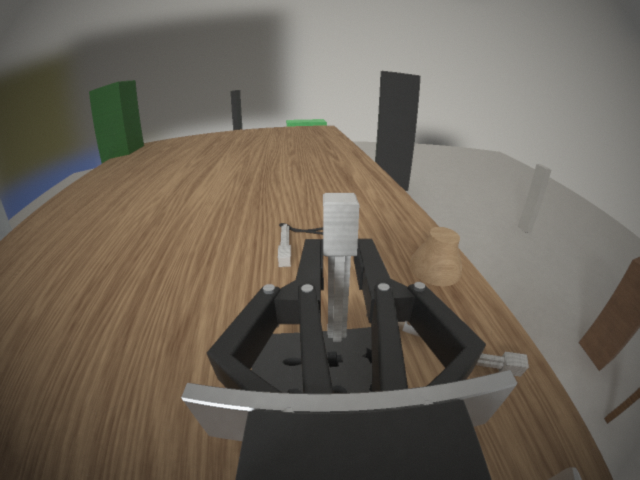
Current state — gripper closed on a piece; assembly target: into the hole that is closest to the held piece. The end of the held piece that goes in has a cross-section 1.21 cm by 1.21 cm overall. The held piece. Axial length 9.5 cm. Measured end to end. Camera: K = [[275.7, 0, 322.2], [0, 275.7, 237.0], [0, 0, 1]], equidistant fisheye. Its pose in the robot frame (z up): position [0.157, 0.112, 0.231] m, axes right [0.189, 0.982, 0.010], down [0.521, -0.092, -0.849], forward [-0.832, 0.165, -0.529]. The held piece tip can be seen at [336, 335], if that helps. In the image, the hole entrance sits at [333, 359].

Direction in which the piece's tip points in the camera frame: [0.01, 0.90, 0.43]
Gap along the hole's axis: 25 mm
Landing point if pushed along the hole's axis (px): [335, 356]
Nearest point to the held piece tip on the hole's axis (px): [334, 338]
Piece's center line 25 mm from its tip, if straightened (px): [338, 310]

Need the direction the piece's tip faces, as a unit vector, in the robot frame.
[0.11, 0.00, -0.99]

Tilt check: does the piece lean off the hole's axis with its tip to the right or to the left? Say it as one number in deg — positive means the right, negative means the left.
2

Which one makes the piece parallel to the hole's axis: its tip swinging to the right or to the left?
Left

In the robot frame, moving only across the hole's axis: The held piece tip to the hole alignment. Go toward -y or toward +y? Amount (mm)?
-y, 2 mm

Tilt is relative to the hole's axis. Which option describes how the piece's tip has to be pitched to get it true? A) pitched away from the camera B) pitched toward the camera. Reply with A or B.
A

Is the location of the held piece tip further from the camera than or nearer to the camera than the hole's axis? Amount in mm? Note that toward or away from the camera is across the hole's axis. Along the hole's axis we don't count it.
Further, 3 mm
